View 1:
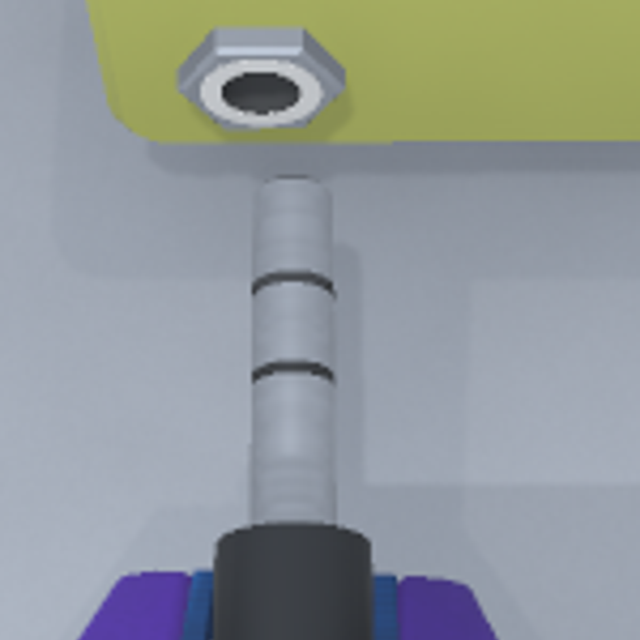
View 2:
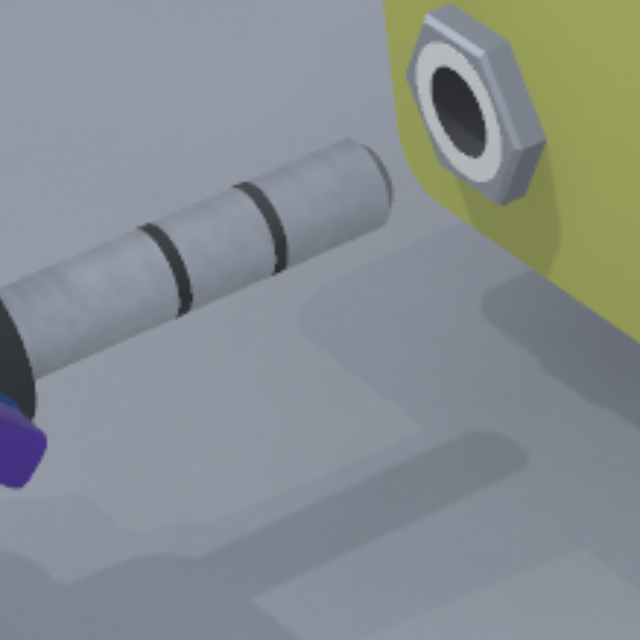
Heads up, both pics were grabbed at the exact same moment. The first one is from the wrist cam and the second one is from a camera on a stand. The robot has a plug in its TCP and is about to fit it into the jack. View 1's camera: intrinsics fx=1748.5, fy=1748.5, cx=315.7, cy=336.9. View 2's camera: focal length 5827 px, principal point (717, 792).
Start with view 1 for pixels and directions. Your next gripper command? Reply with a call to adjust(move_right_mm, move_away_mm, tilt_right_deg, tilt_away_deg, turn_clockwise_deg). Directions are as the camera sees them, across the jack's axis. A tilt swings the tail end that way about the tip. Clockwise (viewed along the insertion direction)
adjust(-2.6, -0.3, 0, 0, 0)
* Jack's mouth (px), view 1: (261, 93)
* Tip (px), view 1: (292, 187)
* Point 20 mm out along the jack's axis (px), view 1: (259, 313)
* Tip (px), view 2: (374, 178)
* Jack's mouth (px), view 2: (459, 112)
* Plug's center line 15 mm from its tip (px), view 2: (184, 260)
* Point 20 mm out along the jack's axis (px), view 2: (210, 220)
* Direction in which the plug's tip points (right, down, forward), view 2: [0.80, -0.41, 0.44]
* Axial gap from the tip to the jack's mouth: 8.7 mm
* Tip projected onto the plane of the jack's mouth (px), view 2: (481, 131)
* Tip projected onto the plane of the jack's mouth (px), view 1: (292, 95)
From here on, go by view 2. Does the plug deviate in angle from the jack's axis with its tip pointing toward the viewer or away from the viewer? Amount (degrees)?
0°
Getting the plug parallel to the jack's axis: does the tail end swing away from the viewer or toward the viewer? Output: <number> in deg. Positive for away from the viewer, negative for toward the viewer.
0
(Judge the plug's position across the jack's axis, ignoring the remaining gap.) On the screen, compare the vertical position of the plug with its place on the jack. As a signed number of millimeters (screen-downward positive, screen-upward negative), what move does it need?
-1.8 mm
